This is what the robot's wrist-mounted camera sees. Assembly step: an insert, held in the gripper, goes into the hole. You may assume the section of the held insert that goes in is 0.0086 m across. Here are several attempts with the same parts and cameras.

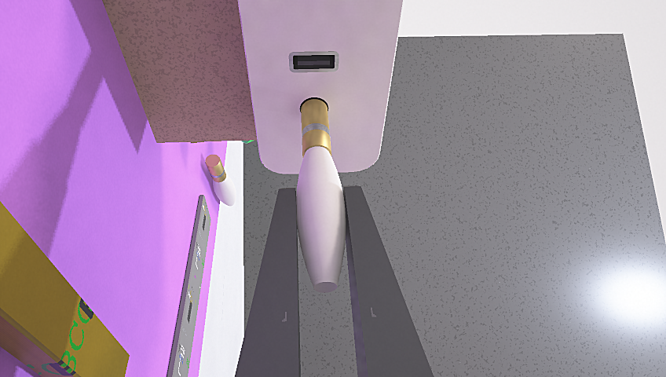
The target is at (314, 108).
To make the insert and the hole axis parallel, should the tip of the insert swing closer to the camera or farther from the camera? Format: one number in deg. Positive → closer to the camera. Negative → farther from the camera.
0
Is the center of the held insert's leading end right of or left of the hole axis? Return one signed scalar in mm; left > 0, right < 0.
0
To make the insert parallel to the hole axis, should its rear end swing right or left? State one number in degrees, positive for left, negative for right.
0
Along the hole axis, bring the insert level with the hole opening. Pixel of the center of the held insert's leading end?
(314, 108)
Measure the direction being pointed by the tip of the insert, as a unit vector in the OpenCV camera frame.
[-0.06, -0.77, 0.63]

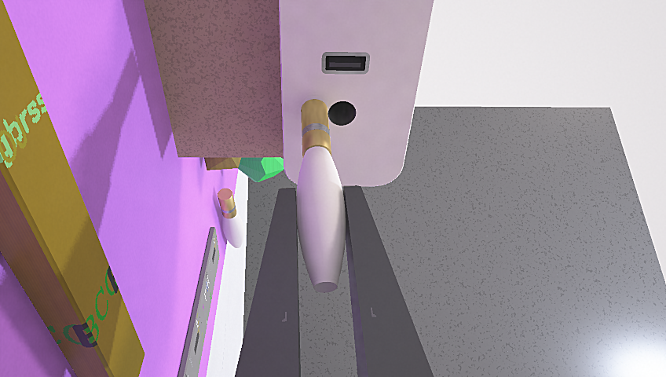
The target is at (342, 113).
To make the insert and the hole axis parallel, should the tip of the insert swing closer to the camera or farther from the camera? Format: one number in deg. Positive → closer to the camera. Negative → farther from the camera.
-10
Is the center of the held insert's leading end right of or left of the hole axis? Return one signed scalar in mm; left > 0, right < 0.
+9
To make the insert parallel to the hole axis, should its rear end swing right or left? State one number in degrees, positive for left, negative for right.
-1
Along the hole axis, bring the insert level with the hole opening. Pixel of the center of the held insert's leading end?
(314, 107)
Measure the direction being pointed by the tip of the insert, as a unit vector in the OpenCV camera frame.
[-0.06, -0.77, 0.63]

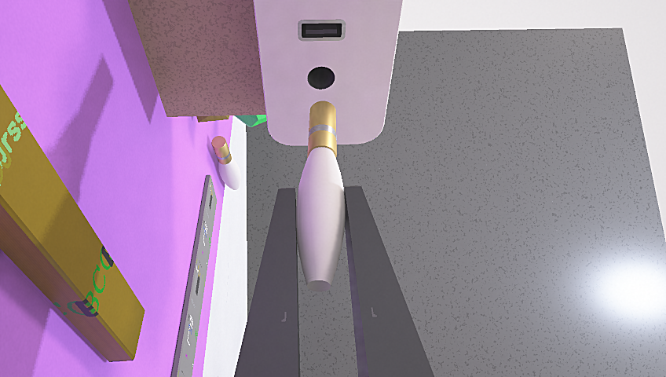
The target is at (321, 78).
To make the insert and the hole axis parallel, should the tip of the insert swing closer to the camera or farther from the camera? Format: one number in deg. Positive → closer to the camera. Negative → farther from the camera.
+2
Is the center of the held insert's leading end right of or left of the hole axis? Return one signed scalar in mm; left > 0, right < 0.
0
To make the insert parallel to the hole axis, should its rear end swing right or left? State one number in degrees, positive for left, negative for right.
-4
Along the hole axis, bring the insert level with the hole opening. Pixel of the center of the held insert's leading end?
(321, 87)
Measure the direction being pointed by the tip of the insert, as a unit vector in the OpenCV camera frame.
[0.00, -0.76, 0.65]

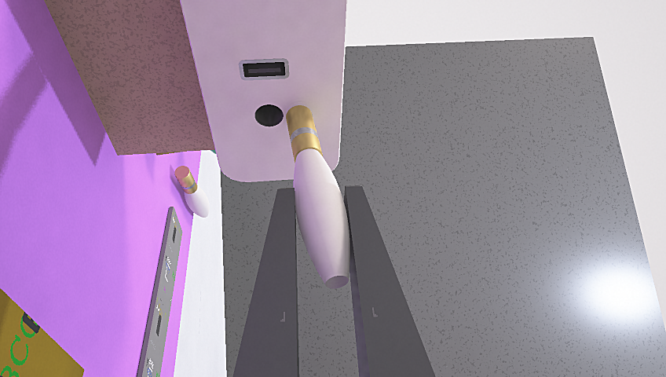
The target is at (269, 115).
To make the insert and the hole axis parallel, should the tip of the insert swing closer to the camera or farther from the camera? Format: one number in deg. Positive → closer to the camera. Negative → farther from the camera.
+2
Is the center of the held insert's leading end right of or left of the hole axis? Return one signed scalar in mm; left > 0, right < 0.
-10
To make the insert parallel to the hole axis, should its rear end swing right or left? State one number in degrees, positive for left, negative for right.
+5
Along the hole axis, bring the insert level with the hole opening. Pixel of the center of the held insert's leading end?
(298, 113)
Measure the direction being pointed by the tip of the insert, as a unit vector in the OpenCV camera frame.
[-0.19, -0.72, 0.67]

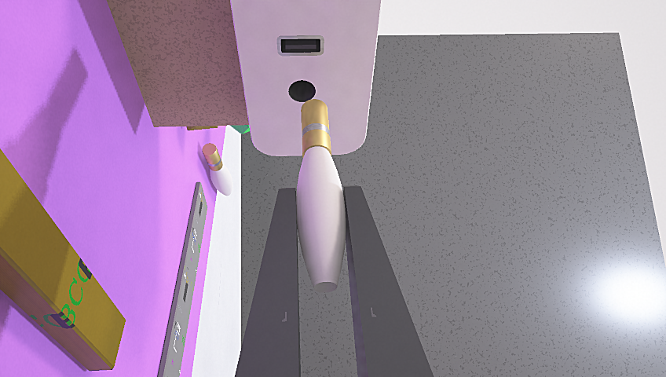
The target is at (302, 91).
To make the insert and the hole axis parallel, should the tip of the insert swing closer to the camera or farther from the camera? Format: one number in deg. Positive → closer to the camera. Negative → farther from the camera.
0
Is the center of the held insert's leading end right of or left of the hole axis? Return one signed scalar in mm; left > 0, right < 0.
-4
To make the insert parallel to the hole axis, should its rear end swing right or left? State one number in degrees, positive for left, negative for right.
0
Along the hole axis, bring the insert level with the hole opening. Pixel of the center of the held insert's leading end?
(312, 87)
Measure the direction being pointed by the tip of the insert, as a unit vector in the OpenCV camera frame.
[-0.06, -0.77, 0.63]

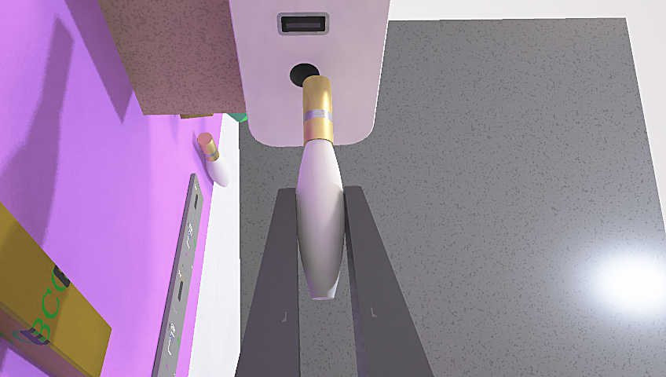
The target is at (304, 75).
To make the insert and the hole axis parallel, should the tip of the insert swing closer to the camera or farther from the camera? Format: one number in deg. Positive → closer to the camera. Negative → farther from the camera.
-18
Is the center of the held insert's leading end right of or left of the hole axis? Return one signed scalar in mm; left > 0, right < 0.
-4
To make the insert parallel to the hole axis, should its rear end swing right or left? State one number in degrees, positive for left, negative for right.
-2
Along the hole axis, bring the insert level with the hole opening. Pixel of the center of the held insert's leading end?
(316, 71)
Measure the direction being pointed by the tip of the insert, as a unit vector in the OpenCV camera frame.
[-0.03, -0.94, 0.35]

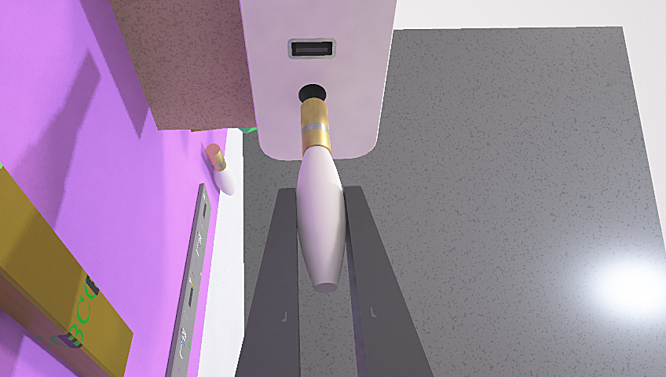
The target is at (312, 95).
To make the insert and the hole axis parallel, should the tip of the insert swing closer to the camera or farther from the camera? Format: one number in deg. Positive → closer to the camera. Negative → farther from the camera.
0
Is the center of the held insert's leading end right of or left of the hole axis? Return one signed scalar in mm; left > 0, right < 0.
0
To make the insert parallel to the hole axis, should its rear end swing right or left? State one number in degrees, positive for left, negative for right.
0
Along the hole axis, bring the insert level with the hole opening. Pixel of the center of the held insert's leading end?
(312, 95)
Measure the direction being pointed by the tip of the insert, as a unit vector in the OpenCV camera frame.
[-0.07, -0.78, 0.62]

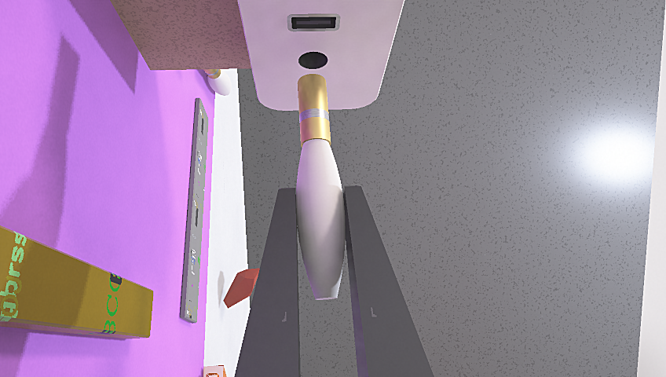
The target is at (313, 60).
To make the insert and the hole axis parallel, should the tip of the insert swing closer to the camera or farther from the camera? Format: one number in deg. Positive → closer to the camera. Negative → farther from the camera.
0
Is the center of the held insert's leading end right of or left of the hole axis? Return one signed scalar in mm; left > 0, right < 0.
+1
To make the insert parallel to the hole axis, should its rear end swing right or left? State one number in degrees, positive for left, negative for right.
+1
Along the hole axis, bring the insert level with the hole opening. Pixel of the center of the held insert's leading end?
(310, 53)
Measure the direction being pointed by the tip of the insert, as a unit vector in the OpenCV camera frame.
[-0.07, -0.94, 0.32]
